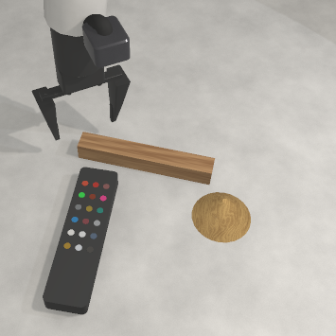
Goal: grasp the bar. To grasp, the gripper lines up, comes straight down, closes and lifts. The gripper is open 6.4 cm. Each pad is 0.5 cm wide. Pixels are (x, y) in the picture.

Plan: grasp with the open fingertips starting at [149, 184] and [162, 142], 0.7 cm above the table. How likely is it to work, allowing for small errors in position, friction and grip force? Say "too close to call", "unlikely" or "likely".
likely
